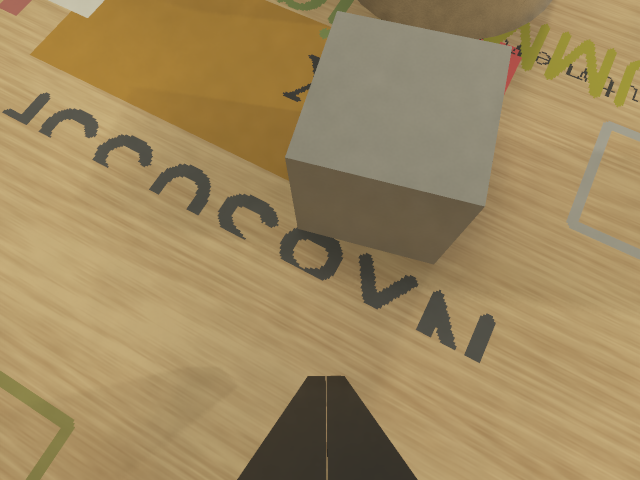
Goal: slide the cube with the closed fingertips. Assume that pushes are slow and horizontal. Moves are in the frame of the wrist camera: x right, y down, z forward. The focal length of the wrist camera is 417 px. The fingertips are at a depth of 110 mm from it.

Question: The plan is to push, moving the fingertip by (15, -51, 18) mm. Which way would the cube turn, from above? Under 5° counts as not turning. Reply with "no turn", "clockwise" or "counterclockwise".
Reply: no turn

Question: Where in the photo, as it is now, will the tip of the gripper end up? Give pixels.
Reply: (375, 196)

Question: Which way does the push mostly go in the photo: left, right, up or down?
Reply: up

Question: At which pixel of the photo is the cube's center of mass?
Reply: (390, 150)

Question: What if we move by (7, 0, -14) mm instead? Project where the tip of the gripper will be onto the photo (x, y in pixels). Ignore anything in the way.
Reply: (358, 406)

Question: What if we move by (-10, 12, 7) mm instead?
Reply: (289, 419)

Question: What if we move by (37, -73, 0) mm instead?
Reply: (466, 105)

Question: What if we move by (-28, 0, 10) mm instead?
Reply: (229, 372)

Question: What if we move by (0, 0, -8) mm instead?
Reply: (326, 396)
